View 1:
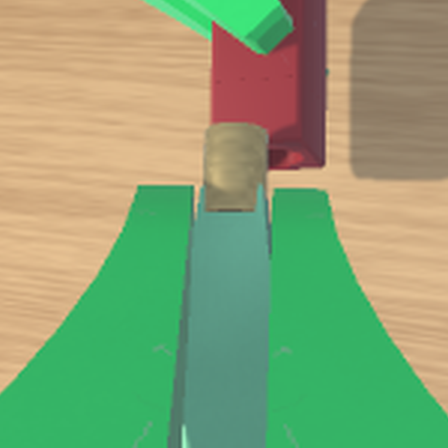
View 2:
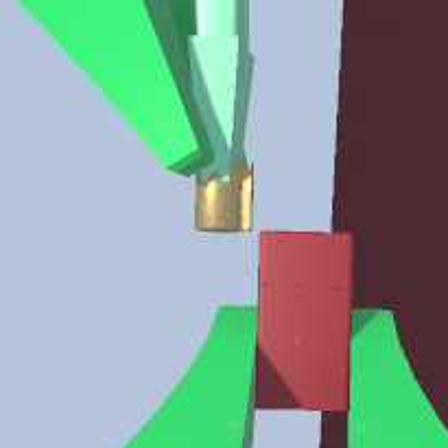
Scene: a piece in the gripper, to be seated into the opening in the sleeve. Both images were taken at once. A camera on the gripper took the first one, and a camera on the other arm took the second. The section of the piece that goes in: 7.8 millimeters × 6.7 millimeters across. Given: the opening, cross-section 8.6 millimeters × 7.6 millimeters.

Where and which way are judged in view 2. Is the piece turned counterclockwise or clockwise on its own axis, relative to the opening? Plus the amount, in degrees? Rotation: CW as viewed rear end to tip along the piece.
Clockwise, 6°
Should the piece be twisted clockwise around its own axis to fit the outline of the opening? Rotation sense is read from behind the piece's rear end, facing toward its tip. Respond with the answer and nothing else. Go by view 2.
No
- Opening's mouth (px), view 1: [269, 157]
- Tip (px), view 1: [236, 130]
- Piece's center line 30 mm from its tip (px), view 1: [228, 416]
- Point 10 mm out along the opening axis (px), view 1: [267, 244]
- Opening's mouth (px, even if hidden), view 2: [307, 234]
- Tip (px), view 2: [219, 230]
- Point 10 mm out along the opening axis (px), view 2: [309, 163]
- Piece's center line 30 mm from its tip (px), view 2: [223, 13]
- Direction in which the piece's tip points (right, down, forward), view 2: [-0.02, 1.00, -0.01]
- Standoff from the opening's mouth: 0.2 mm
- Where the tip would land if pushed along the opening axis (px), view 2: [219, 231]
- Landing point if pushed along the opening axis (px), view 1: [236, 129]
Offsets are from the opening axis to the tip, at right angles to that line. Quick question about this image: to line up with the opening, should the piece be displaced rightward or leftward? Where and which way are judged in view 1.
It should be displaced rightward.
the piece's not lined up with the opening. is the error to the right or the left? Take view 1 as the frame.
to the left
